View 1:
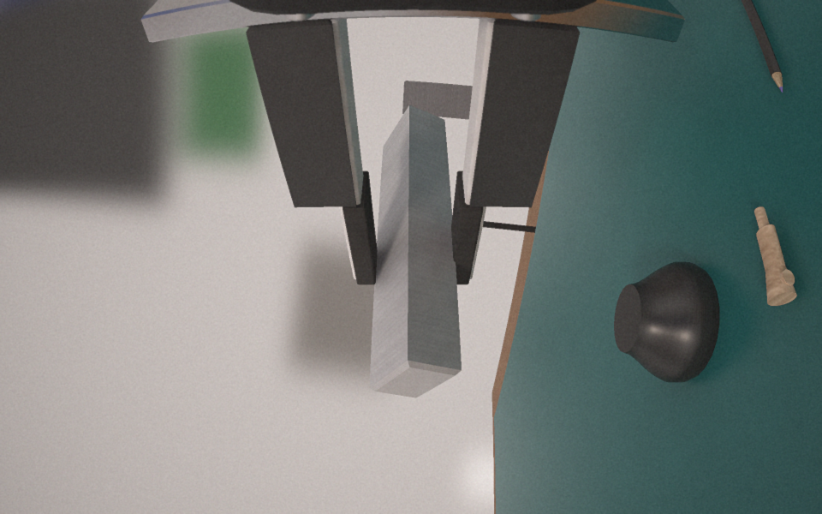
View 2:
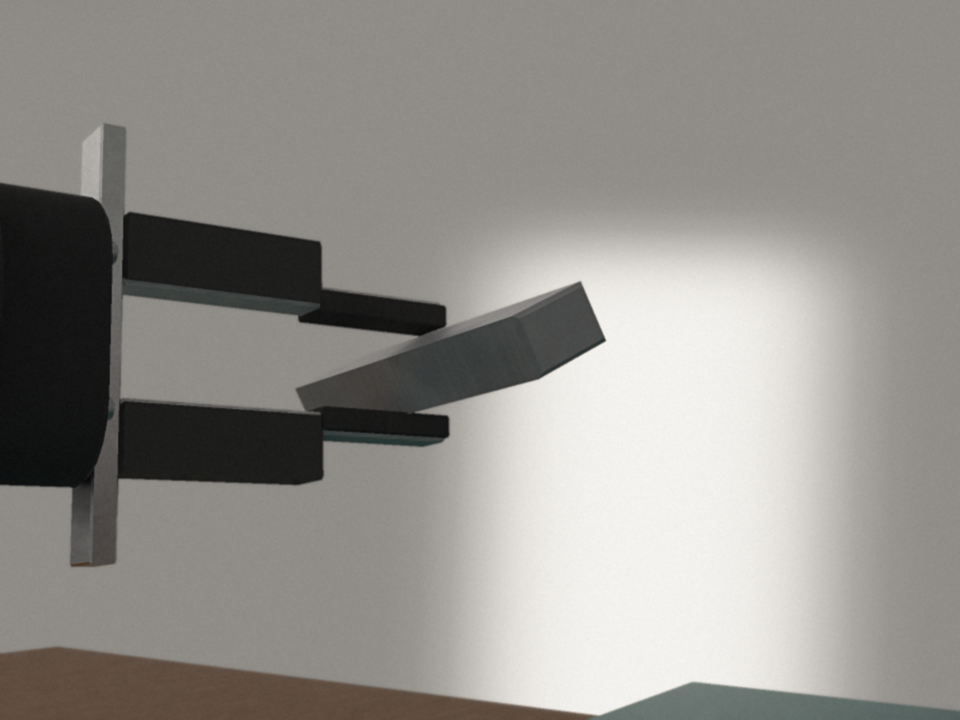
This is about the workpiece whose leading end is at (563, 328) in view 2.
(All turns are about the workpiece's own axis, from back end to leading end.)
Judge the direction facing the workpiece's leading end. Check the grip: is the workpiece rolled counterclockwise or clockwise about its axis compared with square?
Counterclockwise
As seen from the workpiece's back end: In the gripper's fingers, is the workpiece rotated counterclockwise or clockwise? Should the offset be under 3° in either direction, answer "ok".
Clockwise
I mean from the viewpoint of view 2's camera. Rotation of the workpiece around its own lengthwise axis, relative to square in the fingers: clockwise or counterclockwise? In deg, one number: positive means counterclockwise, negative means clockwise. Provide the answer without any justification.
27.5
